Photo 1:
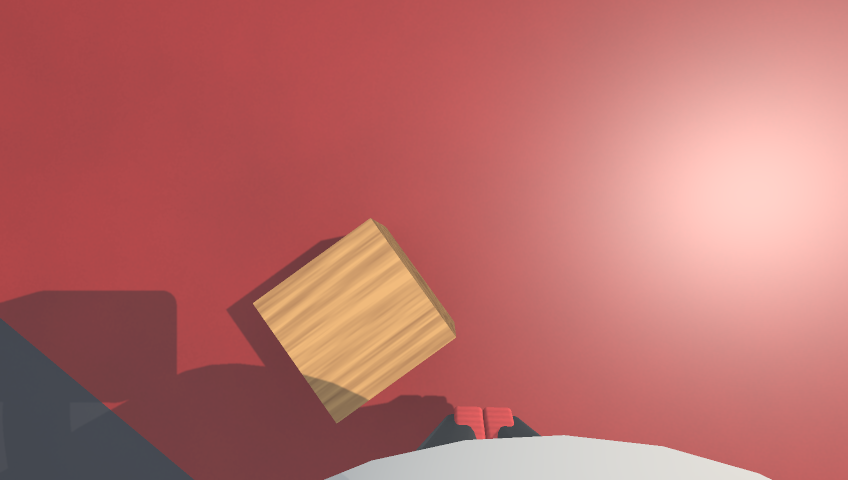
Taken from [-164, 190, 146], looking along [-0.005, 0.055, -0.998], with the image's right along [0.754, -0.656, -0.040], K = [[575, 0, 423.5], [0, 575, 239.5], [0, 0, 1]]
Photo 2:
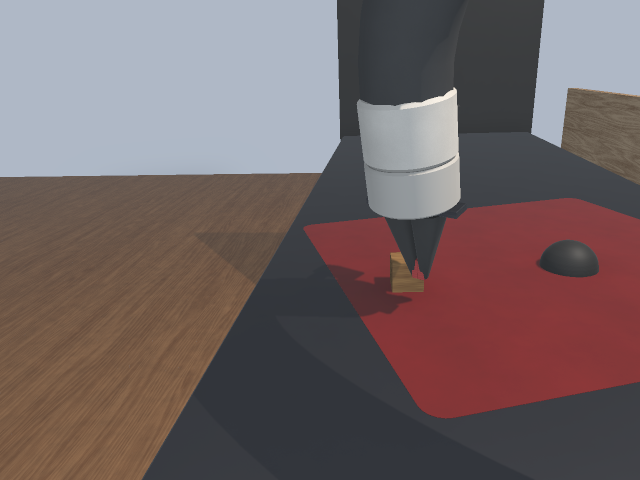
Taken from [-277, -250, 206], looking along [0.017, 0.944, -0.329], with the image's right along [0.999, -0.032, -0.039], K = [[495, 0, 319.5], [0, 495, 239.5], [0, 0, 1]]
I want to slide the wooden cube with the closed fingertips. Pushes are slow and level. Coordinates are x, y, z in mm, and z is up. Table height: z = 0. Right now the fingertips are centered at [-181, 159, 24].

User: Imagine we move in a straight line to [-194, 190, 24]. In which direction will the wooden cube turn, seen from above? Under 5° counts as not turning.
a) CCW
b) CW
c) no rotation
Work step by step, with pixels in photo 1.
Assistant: The push goes from [482, 423] to [343, 353].
In photo 1, it goes mostly left.
The center of mass is at [364, 313]. Projected to the push's height, it's at [358, 317].
The push's line passes below the center of mass.
Pushing left, below the center of mass, turns it clockwise.
Answer: b

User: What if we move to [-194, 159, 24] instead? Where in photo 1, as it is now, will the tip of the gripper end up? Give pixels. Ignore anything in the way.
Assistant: [435, 463]

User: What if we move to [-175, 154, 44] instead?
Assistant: [535, 459]
